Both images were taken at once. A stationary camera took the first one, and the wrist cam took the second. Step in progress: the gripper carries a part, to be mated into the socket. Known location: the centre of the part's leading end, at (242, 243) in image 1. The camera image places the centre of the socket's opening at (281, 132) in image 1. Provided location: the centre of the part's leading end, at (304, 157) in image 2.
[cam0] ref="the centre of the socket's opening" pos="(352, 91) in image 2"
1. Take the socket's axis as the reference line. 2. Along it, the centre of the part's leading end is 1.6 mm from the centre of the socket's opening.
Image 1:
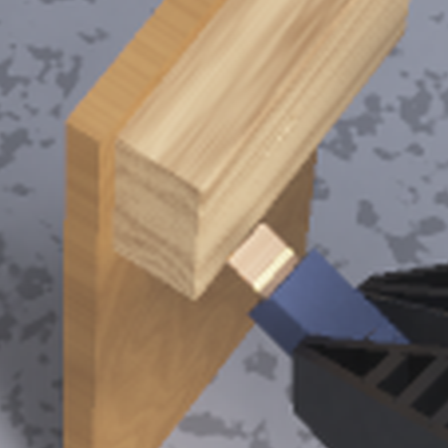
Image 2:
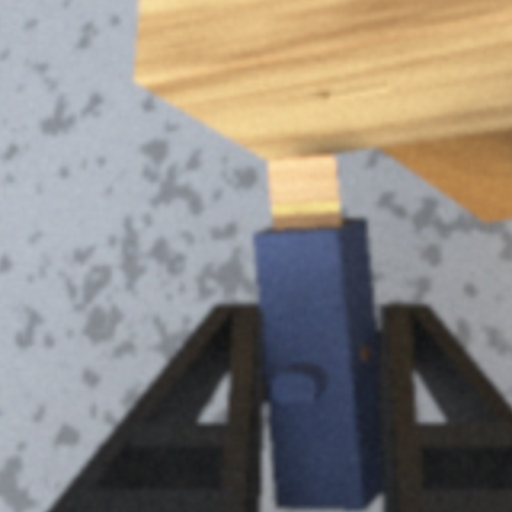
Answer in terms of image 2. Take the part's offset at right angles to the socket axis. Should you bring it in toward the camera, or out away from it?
In toward the camera
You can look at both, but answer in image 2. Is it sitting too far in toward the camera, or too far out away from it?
Too far out away from it
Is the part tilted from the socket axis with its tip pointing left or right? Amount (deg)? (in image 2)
5° left
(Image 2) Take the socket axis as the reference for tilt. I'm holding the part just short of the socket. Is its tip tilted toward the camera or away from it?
Toward the camera.
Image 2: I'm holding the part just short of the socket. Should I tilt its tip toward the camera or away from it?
Away from the camera.
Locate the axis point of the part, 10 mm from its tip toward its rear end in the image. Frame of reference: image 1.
(306, 307)
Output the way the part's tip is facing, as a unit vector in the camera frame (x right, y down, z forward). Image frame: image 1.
[-0.71, -0.70, -0.12]
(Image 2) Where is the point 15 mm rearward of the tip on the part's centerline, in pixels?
(320, 333)
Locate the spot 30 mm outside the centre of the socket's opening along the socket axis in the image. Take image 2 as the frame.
(357, 502)
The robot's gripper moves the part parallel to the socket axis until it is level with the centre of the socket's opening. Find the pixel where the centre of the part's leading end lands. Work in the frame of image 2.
(304, 140)
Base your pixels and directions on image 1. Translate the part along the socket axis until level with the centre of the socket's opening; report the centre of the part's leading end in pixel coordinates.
(230, 236)
